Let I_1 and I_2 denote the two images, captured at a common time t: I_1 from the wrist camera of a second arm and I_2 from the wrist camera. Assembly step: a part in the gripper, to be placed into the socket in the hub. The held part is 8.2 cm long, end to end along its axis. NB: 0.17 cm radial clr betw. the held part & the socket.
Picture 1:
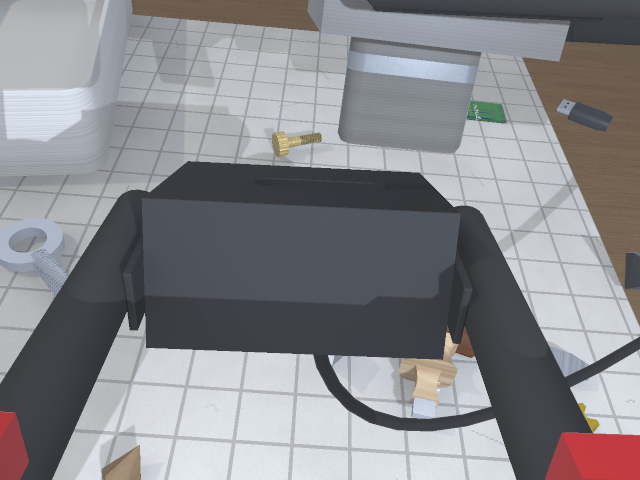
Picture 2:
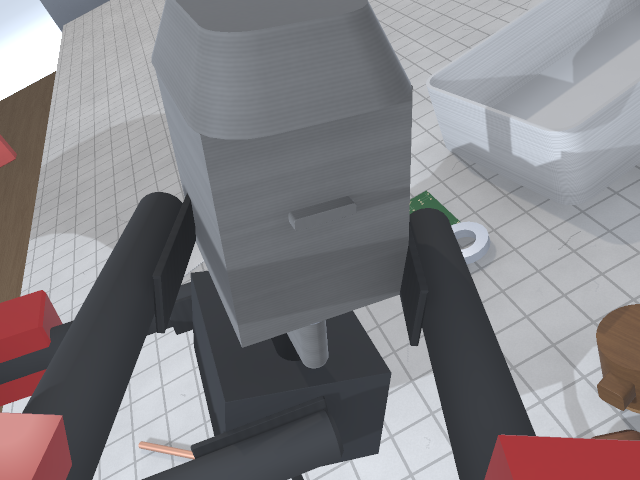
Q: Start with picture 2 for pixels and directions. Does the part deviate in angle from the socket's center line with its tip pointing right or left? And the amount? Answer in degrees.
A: Right, 7°
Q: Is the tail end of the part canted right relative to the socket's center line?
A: No
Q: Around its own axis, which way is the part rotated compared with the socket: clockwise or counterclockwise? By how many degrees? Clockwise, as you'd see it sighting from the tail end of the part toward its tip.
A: Counterclockwise, 4°
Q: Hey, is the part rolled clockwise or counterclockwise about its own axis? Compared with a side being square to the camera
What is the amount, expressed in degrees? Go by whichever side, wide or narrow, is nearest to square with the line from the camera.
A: Counterclockwise, 17°
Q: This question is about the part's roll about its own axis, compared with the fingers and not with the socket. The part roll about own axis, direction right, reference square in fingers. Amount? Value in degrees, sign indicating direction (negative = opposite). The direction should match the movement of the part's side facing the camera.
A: +23
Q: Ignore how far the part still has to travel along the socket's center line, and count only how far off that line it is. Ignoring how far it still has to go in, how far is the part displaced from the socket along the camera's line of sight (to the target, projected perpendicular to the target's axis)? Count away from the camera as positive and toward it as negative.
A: -15.1 mm
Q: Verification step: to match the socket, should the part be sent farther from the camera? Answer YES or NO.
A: YES
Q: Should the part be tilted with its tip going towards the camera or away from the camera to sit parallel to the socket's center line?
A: Towards
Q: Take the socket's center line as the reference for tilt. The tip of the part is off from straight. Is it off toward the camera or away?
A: away
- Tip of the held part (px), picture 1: (398, 144)
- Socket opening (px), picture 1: (322, 184)
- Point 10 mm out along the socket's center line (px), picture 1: (325, 138)
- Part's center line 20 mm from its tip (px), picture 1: (416, 48)
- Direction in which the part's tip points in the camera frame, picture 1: [-0.12, 0.90, 0.43]
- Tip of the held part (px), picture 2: (300, 333)
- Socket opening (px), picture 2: (284, 326)
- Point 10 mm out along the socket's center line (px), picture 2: (285, 297)
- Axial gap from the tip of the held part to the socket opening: 9.6 mm
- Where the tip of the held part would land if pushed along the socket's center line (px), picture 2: (298, 362)
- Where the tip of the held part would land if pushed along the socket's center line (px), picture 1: (394, 188)
